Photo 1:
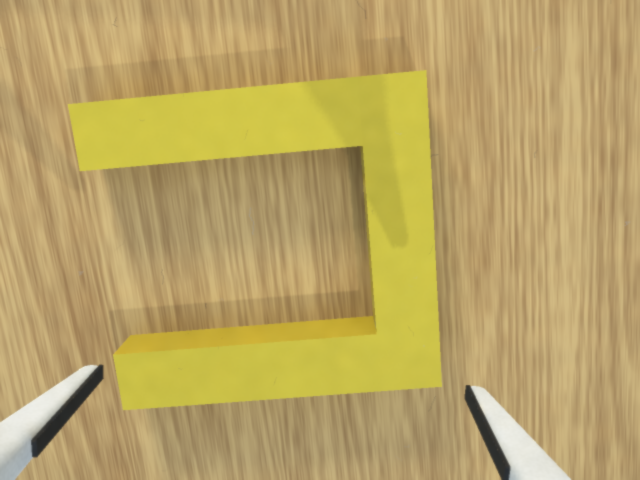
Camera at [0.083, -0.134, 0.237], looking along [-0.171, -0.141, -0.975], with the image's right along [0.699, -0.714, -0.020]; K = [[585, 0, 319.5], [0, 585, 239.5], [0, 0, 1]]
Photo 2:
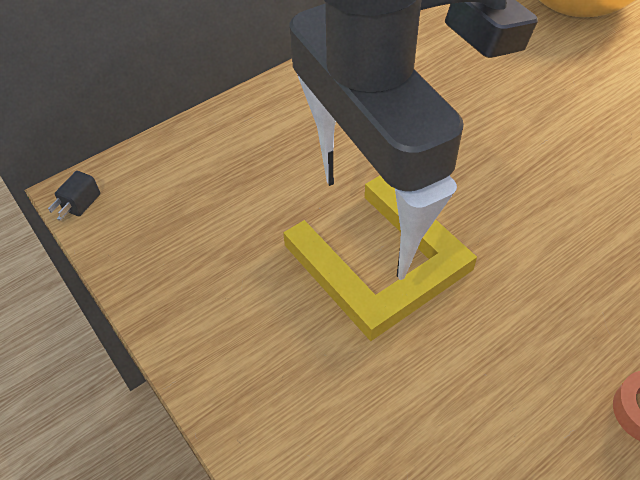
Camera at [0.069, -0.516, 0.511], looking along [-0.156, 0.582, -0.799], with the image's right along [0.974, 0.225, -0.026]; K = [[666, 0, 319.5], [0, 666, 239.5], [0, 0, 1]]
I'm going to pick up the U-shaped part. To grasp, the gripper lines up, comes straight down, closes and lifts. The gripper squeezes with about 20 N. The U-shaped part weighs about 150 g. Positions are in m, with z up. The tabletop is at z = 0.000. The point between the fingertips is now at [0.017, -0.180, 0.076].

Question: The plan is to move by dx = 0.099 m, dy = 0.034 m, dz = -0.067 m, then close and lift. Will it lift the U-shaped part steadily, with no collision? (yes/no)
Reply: no

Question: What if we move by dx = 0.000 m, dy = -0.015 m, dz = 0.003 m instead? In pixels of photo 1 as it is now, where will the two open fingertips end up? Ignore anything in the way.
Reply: [137, 408] and [499, 428]
